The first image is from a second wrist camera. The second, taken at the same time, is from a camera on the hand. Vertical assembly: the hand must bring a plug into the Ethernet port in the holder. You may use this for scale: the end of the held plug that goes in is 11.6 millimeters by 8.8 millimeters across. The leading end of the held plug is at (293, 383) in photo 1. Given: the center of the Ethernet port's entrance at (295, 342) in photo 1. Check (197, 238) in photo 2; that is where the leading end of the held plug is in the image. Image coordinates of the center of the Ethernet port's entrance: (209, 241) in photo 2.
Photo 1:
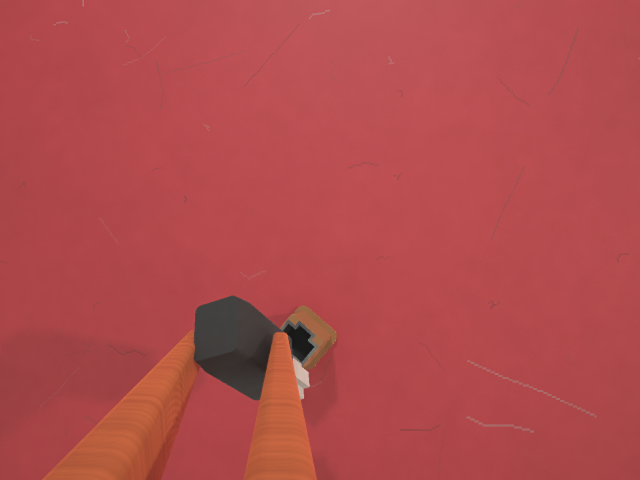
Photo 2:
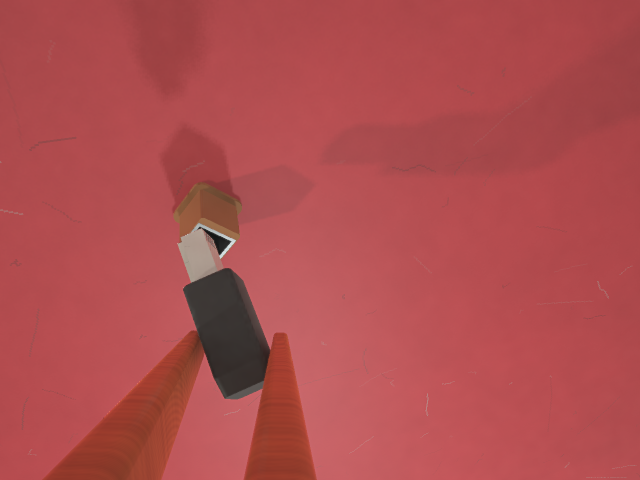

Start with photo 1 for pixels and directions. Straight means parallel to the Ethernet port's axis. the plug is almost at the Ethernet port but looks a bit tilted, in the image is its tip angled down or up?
its tip is angled down.

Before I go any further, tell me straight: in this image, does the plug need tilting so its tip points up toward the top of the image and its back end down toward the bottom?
Yes

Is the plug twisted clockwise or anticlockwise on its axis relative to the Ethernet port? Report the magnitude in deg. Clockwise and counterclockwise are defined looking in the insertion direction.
35° clockwise

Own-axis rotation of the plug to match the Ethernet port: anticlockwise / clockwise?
anticlockwise

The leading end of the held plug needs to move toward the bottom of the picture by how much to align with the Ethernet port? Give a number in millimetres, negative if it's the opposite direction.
-11.6

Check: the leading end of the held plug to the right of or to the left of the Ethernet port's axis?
right
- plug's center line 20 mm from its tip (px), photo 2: (219, 298)
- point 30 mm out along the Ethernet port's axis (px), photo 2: (214, 307)
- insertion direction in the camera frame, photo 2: [-0.19, -0.63, 0.75]
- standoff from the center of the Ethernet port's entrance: 12.0 mm
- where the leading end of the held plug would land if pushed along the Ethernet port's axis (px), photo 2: (196, 214)
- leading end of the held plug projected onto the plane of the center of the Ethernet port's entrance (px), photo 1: (302, 376)

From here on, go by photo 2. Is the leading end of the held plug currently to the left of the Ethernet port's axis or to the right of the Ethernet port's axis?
left

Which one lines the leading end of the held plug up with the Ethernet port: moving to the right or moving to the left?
right

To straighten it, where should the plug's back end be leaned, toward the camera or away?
It should be leaned toward the camera.
